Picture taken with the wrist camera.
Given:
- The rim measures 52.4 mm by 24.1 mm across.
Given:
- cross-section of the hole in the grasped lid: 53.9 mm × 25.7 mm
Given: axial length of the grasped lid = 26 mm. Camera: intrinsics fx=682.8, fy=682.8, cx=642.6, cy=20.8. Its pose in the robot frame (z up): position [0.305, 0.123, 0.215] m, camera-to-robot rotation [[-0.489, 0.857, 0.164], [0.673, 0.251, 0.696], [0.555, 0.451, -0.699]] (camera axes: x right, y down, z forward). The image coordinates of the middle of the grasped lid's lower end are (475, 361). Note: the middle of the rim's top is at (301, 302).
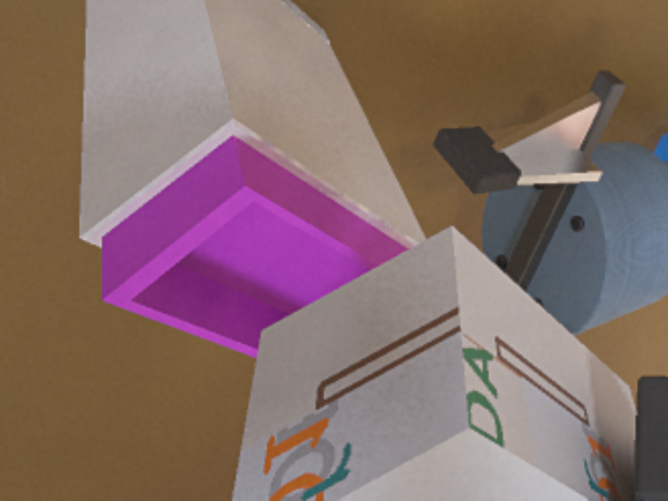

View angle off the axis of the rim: 48°
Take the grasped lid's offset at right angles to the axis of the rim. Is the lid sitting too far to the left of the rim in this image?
No
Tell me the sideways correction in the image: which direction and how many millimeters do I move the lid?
Left, 20.4 mm
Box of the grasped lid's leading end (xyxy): [261, 223, 628, 459]
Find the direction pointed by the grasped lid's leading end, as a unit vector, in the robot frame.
[-0.19, 0.22, -0.96]
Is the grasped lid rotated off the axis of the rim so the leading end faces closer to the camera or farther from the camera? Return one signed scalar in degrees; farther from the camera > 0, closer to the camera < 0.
-1
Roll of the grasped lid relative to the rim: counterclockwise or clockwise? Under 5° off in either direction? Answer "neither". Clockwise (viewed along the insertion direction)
neither
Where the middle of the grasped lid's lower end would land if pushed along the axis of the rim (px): (412, 230)
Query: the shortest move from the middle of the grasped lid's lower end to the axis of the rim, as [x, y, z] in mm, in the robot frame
[15.9, -13.6, 0.0]
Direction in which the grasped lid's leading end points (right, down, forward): [-0.29, -0.54, 0.79]
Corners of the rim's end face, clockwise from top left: (102, 300), (245, 185), (443, 303), (344, 390)
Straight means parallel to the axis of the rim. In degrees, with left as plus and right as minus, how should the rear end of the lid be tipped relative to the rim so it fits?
-17°
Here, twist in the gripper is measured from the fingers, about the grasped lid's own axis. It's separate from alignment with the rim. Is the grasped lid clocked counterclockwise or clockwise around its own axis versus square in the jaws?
Counterclockwise
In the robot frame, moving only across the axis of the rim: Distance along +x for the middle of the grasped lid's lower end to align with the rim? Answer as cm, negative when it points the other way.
+1.59
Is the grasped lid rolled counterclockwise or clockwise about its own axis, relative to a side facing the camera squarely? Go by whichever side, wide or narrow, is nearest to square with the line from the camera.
Counterclockwise
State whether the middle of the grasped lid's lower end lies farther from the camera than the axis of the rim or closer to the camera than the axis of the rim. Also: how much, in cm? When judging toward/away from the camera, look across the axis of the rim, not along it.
0.46 cm closer
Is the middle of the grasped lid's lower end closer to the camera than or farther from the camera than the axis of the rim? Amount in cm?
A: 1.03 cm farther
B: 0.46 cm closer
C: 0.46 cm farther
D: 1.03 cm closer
B
